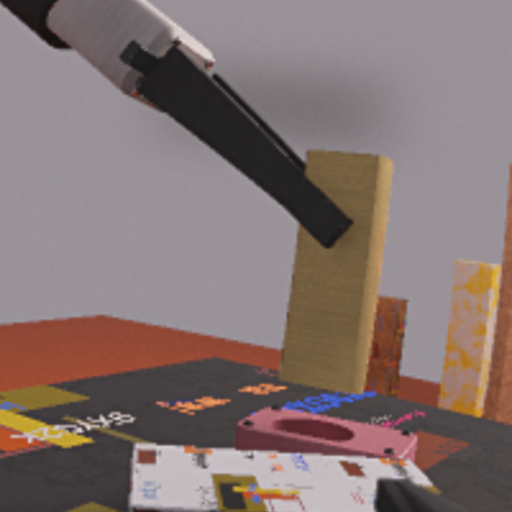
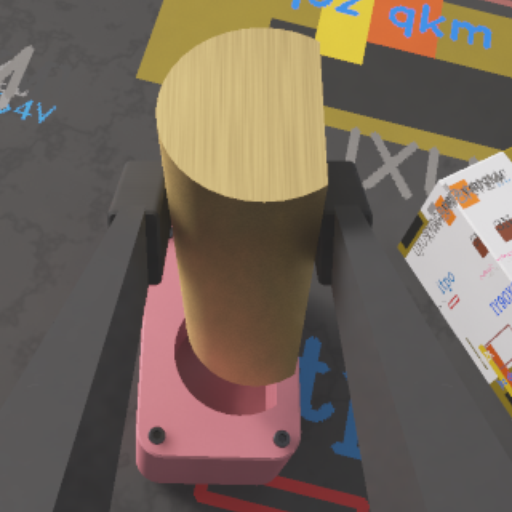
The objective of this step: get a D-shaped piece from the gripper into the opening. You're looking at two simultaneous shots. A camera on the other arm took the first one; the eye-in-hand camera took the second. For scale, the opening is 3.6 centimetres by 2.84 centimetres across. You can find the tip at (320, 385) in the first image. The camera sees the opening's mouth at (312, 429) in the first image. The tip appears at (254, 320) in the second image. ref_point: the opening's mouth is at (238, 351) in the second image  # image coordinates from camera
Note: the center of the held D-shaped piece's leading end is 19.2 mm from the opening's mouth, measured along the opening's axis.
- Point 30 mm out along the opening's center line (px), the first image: (320, 357)
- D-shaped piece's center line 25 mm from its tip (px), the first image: (329, 323)
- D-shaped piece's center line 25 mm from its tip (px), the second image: (256, 279)
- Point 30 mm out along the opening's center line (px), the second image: (252, 311)
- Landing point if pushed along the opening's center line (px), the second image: (245, 344)
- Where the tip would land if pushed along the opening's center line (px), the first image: (315, 431)

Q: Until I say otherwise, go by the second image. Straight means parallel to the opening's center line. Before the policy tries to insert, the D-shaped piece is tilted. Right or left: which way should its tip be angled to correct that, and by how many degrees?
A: Left, 6 degrees

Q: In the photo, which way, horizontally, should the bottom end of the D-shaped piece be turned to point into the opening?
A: Left

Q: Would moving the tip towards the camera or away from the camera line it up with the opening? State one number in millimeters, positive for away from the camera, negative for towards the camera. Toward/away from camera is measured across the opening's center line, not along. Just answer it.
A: -2.4

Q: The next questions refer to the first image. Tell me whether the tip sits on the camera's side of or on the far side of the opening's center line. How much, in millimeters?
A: 2.4 mm to the camera's side

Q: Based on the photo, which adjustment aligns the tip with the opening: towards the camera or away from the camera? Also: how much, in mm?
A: 2.4 mm away
